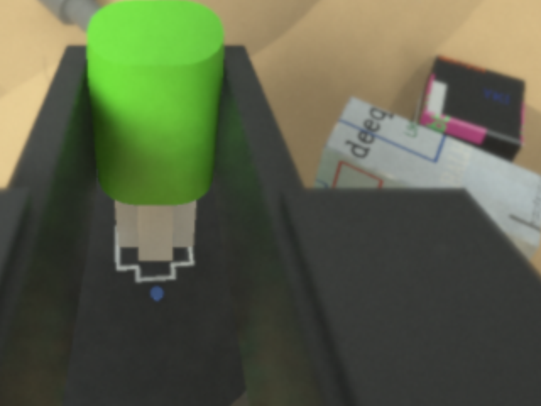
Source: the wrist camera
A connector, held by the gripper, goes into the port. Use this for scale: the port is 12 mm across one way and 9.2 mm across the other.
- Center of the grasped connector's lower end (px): (155, 228)
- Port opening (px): (153, 245)

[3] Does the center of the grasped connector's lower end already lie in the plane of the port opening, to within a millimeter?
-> No

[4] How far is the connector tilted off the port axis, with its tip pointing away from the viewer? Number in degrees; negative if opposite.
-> -1

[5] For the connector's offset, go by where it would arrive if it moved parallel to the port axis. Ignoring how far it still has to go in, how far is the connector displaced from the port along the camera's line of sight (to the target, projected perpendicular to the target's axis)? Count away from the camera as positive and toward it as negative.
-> -3.4 mm

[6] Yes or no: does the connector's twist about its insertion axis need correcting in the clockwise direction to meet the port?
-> No

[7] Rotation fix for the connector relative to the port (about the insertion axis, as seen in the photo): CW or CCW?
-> CCW
